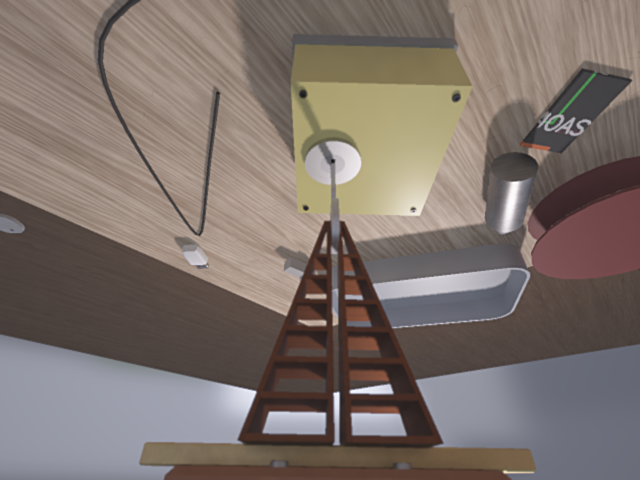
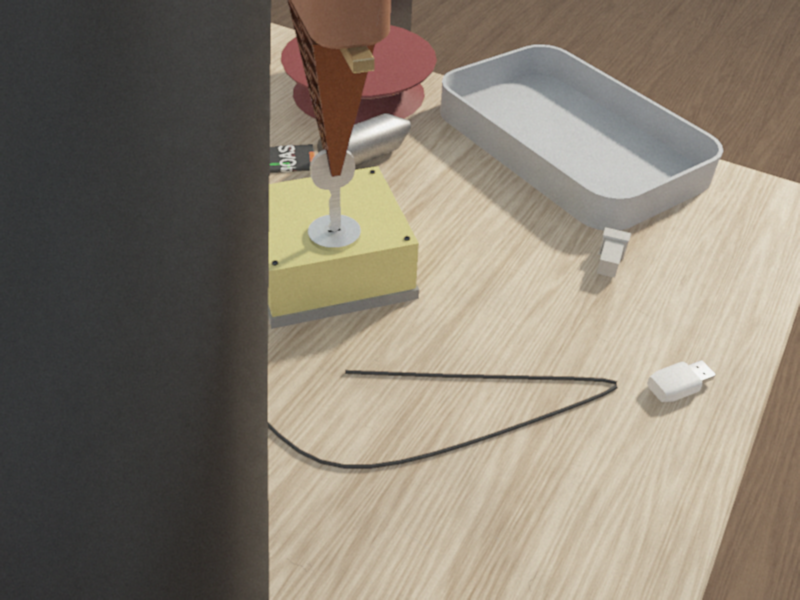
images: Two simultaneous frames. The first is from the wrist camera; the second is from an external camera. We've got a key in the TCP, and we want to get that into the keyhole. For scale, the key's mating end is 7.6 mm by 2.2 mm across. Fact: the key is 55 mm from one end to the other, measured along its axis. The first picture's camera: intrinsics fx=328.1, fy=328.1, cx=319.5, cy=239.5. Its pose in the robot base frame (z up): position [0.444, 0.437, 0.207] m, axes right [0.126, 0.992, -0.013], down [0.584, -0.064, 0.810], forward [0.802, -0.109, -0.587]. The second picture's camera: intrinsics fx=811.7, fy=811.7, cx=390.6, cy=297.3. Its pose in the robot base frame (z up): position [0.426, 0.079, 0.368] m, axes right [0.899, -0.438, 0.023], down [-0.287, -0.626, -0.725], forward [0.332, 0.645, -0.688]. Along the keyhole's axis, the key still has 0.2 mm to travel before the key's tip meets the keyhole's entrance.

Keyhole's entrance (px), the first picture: (332, 164)
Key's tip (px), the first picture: (332, 164)
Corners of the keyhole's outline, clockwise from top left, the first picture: (331, 158), (335, 159), (334, 170), (330, 169)
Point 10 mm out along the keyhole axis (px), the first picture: (333, 177)
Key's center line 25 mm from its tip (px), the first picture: (333, 198)
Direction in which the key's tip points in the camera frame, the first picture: [0.01, -0.81, 0.59]
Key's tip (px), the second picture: (334, 230)
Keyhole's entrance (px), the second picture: (334, 230)
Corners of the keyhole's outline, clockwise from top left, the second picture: (327, 230), (340, 228), (341, 230), (328, 232)
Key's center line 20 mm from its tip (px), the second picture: (333, 202)
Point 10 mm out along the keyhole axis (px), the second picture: (334, 216)
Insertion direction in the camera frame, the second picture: [-0.02, 0.73, 0.69]
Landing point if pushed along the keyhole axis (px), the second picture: (334, 230)
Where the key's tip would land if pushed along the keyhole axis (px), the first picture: (332, 164)
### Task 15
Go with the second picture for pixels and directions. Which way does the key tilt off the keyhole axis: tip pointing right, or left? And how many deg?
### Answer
0.0°
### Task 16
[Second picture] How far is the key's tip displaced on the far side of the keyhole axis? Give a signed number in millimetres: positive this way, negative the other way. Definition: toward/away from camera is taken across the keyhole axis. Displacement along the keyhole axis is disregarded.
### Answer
0.0
